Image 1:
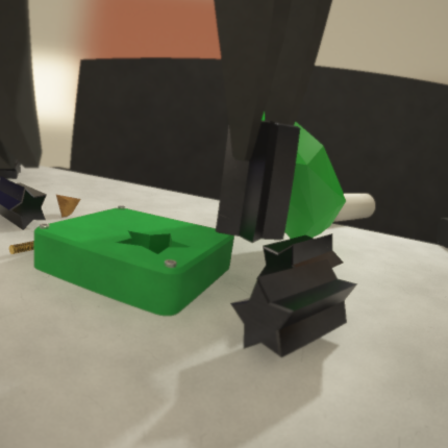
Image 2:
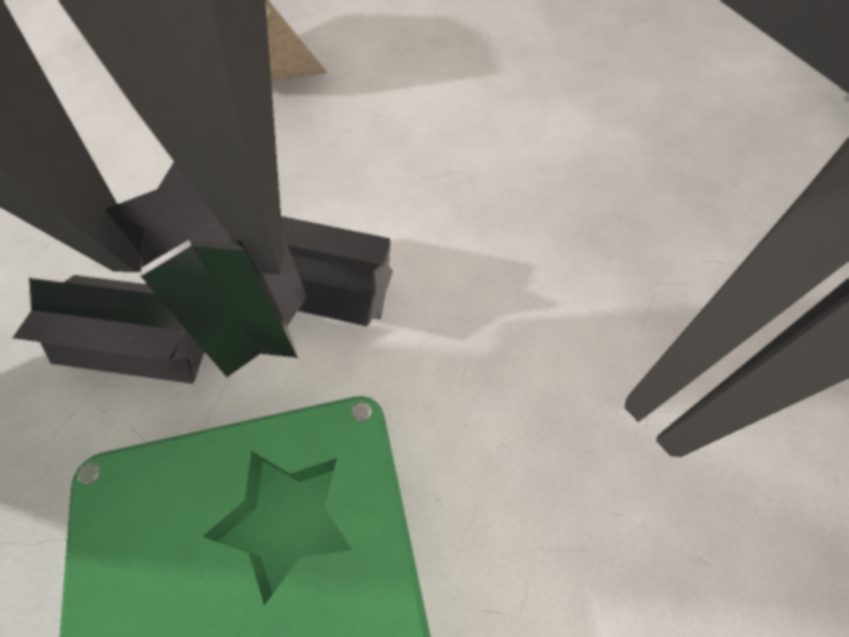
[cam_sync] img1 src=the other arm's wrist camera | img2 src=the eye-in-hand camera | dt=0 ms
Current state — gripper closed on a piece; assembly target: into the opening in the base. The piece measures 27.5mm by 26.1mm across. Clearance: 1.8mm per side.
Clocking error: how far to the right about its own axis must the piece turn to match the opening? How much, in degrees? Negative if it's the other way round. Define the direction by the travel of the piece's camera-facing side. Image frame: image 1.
+14
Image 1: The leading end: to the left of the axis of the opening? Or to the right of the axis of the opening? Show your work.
Leading end at (248, 233), opening at (152, 241)
Gap along the axis ≈ 13.3 mm
Pushed straight in, it lands at (243, 264)
Its miss has a component of 93.0 px to the right
Scale that way ≈ 2.33 px/mm
Offset = 93.0 / 2.33 = 39.9 mm
Answer: Right
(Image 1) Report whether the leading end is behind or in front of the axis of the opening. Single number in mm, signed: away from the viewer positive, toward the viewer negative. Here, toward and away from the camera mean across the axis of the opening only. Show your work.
Image 1: leading end at (248, 233), opening at (152, 241)
Image 2: leading end at (256, 327), opening at (281, 517)
Let g be the gap along the axis, d the offset away from image 1's camera, and s the offset to the right in image 1
s ≈ 40.0 mm
In image 1 it looks 6.5 mm out along the axis: 0.96 g + 0.29 d - 0.03 s = 6.5
In image 2 it looks -32.7 mm across the axis (down is positive): 0.9 d - 0.45 s = -32.7
Solving: g = 13.0 mm, d = -16.3 mm
Answer: -16.3
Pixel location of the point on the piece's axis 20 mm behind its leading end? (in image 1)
(255, 184)
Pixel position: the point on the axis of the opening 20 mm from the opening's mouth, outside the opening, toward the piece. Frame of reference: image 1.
(157, 198)
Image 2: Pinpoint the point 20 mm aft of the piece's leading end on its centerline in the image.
(230, 284)
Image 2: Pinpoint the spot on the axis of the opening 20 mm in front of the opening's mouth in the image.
(258, 502)
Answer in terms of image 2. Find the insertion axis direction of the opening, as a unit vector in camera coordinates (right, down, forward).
[0.00, 0.48, 0.88]
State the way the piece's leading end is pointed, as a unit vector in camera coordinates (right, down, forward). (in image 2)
[0.00, 0.48, 0.88]
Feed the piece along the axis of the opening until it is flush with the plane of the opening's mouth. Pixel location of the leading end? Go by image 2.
(269, 350)
